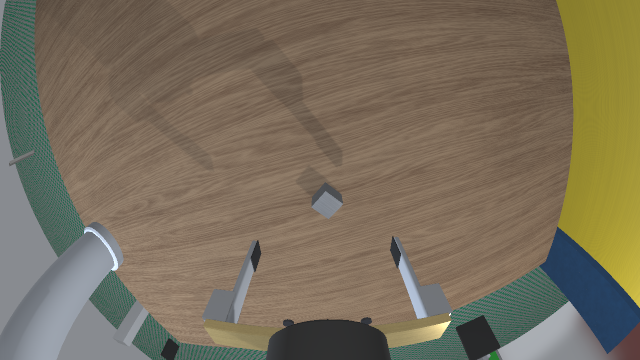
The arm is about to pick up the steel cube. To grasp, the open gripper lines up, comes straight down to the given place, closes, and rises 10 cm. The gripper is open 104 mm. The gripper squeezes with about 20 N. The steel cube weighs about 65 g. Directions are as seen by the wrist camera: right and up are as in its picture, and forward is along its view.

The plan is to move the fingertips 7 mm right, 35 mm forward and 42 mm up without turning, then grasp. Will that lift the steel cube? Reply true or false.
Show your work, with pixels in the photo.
Open fingertips: [276, 192] and [388, 188]
Their height above the table: 12 mm
Way in: clear.
The fingers overlap it by 9 mm from their tips.
They meet a corner or a slope.
That's too steep for friction to hold.
Answer: false

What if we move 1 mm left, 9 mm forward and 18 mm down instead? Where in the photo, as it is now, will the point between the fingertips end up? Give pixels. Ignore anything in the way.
[323, 263]

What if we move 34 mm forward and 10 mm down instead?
[324, 246]
